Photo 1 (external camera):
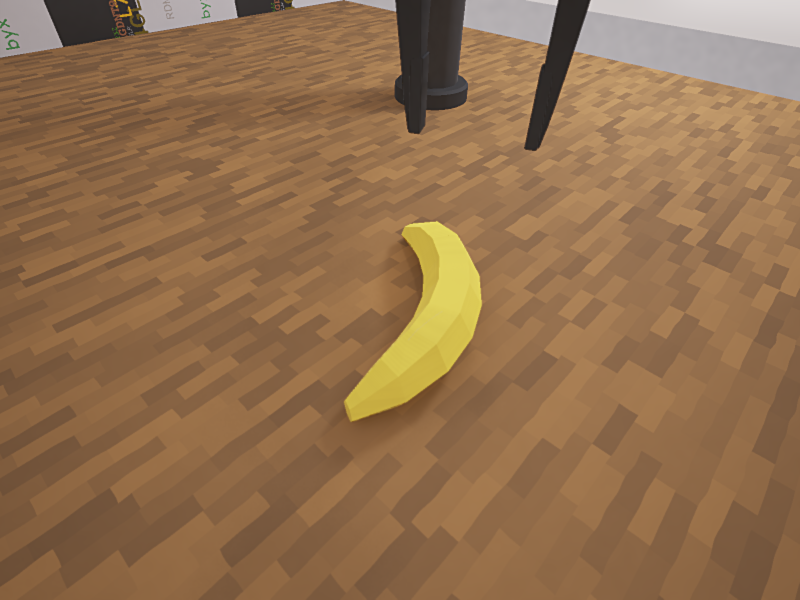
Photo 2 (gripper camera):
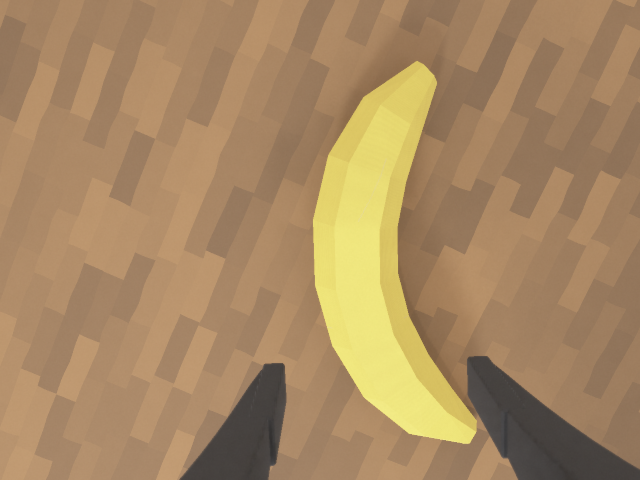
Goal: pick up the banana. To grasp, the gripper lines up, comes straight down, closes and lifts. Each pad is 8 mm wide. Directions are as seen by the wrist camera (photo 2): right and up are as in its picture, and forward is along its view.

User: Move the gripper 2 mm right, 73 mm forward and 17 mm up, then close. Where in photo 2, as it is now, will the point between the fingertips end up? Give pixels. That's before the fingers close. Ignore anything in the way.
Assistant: (364, 292)

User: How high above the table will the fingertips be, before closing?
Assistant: 38 mm

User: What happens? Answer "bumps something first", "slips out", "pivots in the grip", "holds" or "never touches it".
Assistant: never touches it

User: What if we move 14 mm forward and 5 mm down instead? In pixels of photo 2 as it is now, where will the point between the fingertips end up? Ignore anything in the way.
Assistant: (371, 386)

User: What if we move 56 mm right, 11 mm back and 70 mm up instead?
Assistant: (605, 105)

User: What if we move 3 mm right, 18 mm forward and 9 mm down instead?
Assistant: (380, 394)

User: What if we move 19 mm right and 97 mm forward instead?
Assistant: (399, 326)

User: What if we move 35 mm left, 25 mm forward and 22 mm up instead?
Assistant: (254, 288)

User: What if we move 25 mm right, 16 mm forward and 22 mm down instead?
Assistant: (455, 442)

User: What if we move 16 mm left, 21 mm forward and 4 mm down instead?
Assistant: (315, 375)

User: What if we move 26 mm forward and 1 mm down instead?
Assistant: (368, 363)
